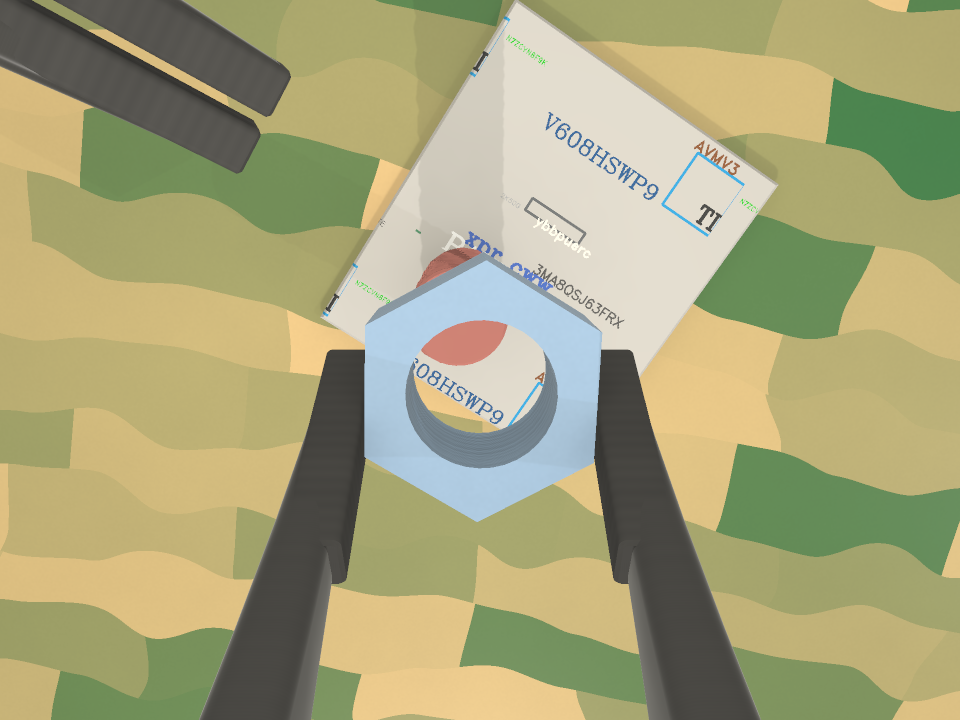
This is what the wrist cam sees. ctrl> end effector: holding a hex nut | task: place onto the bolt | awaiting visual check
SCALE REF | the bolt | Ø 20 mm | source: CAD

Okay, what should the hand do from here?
Shift the hex nut 4 mm left and 3 mm up in the image. Then guide it straight on.
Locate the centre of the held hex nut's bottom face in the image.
(479, 369)
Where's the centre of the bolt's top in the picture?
(458, 317)
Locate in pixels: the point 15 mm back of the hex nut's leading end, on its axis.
(481, 392)
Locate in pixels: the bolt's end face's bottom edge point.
(458, 363)
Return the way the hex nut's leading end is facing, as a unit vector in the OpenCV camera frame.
[-0.02, -0.20, 0.98]
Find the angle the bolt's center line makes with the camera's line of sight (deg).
10°
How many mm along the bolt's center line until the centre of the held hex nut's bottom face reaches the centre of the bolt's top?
Hard to tell from nearly end-on: probably 17 to 33 mm. A side view would help.
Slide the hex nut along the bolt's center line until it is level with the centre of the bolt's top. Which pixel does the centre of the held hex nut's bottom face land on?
(479, 334)
